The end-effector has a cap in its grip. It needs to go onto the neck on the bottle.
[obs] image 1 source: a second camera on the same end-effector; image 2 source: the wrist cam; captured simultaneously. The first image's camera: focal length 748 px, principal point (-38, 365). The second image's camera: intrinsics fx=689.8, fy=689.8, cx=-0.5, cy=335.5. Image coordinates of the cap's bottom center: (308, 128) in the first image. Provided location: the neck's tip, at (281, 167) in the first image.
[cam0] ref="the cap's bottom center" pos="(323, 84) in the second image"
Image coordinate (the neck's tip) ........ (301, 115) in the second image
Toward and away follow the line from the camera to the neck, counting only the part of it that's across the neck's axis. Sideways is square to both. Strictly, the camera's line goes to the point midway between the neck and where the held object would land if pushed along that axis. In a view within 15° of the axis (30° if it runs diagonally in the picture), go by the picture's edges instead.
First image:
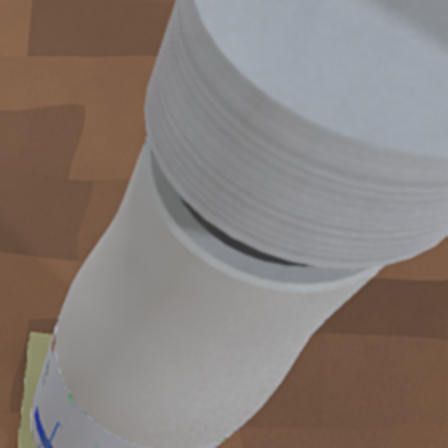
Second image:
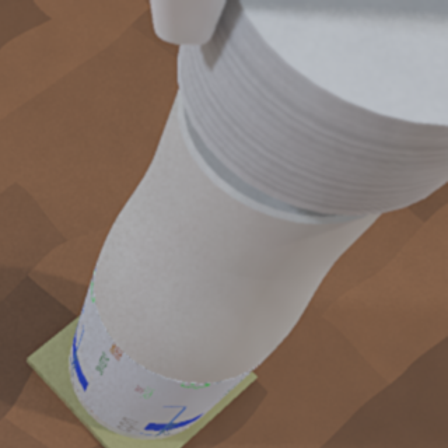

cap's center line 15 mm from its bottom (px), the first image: (375, 22)
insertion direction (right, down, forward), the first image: [-0.01, 0.37, 0.93]
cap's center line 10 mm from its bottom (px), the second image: (365, 27)
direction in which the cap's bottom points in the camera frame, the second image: [-0.05, 0.33, 0.94]
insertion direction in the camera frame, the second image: [-0.01, 0.37, 0.93]
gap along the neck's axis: 6.8 mm
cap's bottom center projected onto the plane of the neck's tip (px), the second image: (302, 119)
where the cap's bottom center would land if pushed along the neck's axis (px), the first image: (284, 164)

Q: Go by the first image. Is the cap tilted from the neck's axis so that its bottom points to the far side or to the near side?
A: near side

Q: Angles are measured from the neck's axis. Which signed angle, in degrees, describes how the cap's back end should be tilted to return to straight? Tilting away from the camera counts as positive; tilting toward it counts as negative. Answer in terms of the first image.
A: -3°

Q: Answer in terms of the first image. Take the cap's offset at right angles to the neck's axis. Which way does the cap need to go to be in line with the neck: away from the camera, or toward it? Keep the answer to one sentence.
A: It needs to go toward the camera.

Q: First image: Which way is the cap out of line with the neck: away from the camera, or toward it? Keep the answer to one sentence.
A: It is out of line away from the camera.

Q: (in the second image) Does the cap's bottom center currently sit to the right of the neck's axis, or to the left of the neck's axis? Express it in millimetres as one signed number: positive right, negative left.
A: 0.4

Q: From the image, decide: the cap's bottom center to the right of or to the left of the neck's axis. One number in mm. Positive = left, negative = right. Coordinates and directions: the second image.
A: -0.4
